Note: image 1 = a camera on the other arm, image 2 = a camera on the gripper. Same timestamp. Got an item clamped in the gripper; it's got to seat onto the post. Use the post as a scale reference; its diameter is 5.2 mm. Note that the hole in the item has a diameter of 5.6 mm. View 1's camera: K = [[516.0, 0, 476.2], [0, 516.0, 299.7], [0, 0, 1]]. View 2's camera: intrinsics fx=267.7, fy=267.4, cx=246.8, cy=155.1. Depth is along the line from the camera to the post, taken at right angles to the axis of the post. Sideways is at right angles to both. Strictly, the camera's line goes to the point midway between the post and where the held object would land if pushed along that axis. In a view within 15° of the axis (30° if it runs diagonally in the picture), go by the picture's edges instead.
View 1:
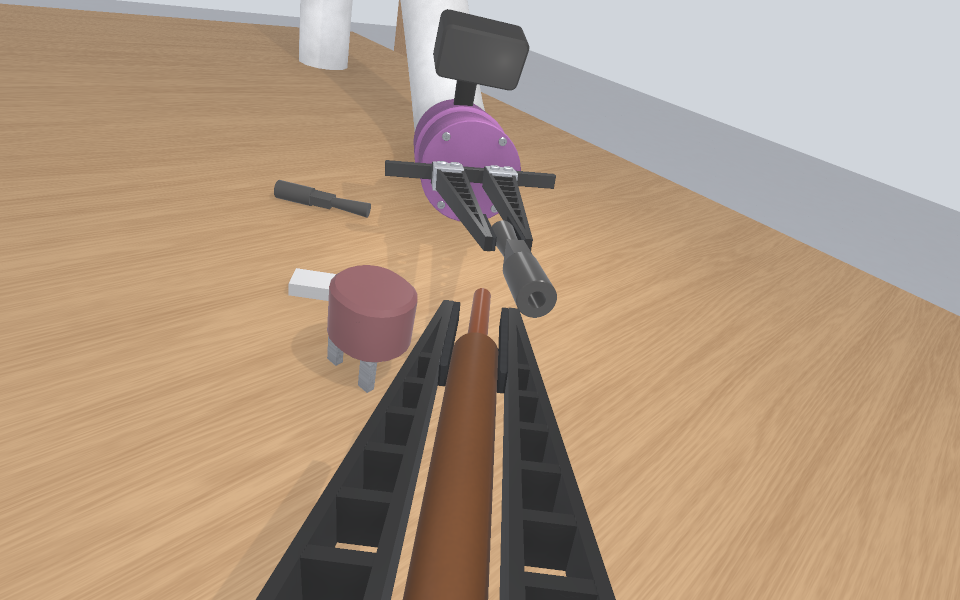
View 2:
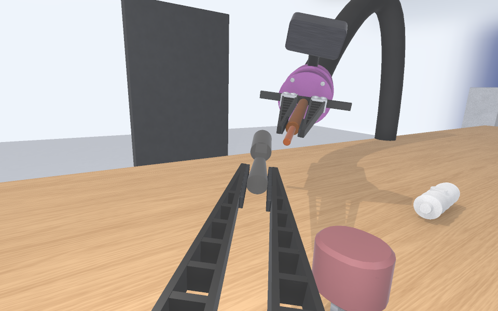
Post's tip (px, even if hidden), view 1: (482,295)

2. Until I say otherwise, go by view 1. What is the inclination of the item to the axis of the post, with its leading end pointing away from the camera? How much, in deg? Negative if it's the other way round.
1

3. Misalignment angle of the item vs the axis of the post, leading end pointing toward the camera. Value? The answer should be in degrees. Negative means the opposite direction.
-1
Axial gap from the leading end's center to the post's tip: 1.2 mm
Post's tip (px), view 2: (286,142)
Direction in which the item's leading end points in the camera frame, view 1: [0.12, 0.43, -0.89]
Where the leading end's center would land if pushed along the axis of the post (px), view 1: (537,301)
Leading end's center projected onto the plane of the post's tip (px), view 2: (262,138)

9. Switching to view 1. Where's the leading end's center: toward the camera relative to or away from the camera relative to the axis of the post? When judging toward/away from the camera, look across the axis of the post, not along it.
Away

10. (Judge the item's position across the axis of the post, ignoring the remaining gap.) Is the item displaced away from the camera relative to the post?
Yes

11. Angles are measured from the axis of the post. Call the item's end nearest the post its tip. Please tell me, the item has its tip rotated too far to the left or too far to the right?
Too far to the right.

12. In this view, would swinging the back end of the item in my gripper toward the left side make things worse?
Yes
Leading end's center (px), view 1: (536,299)
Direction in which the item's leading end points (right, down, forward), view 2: [0.09, -0.39, 0.92]
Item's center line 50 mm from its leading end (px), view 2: (258,170)
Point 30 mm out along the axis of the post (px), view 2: (279,159)
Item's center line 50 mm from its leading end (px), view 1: (508,244)
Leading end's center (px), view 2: (262,138)
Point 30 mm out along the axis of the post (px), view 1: (486,260)
